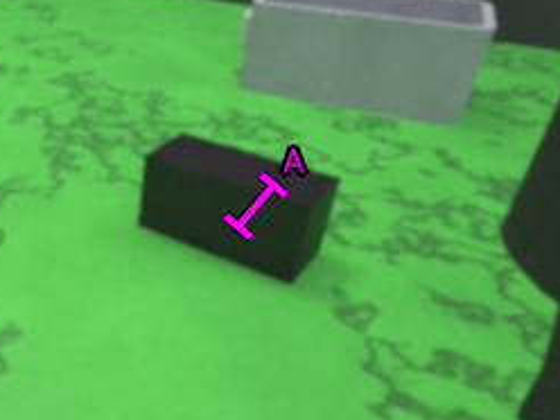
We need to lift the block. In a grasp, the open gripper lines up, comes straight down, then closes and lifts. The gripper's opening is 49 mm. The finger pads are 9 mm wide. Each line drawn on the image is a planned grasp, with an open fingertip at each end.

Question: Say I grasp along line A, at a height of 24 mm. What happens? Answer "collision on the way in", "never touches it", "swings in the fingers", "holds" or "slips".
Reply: holds
